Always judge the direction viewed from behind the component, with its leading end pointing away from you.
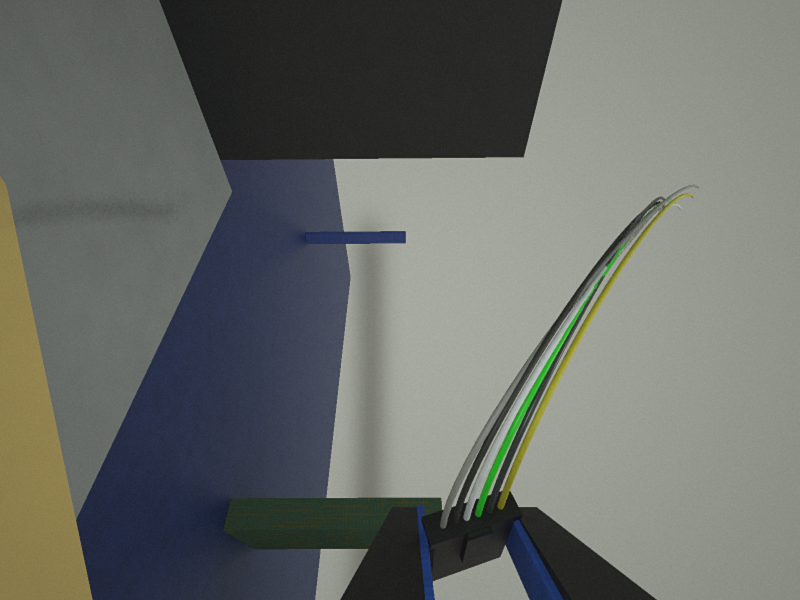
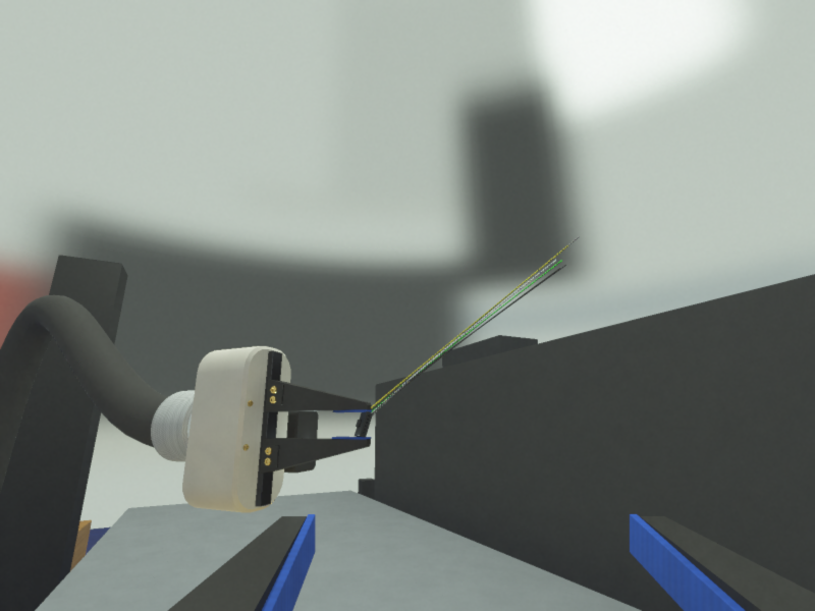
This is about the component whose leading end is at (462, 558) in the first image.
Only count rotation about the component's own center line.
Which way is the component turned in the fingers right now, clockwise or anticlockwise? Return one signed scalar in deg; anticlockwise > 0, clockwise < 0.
17
